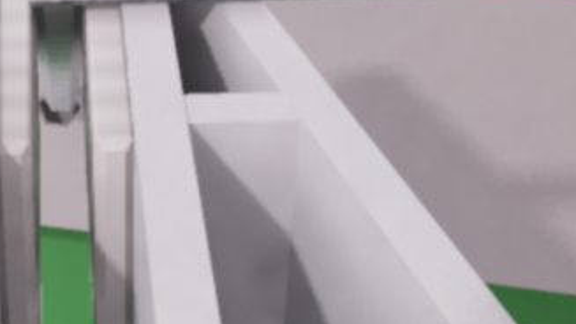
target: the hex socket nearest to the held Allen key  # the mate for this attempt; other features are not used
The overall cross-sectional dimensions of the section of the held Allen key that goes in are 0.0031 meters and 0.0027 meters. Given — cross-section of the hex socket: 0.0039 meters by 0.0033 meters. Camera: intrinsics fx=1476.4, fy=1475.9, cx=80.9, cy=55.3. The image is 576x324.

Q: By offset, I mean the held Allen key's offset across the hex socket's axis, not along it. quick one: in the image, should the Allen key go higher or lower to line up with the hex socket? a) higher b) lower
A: b
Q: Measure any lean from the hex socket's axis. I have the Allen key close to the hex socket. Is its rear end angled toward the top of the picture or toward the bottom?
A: Top
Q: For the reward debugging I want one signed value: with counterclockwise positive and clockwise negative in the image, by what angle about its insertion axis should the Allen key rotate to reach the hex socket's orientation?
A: -9°
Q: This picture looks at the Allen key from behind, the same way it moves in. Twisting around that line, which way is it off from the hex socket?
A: Counterclockwise.
